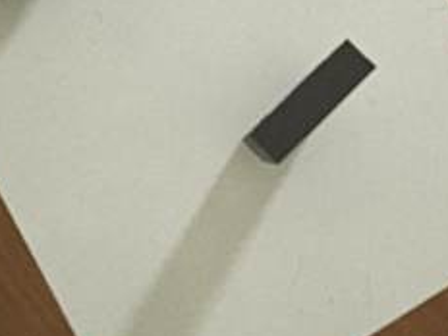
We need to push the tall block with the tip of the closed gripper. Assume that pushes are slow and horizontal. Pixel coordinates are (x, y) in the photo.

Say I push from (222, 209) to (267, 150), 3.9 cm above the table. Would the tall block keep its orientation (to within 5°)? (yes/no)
yes
